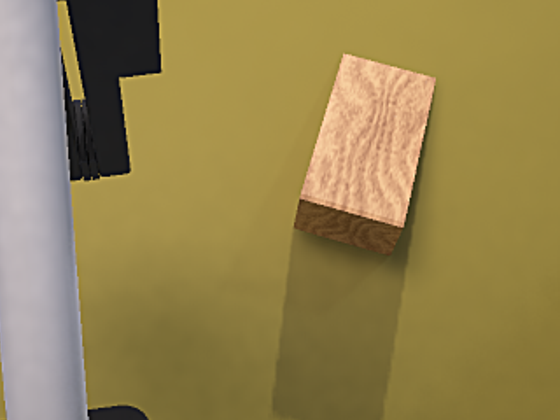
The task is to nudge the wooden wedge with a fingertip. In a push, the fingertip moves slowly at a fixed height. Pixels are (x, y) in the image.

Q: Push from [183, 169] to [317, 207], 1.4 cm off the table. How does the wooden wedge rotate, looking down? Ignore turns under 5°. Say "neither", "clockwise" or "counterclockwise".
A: counterclockwise
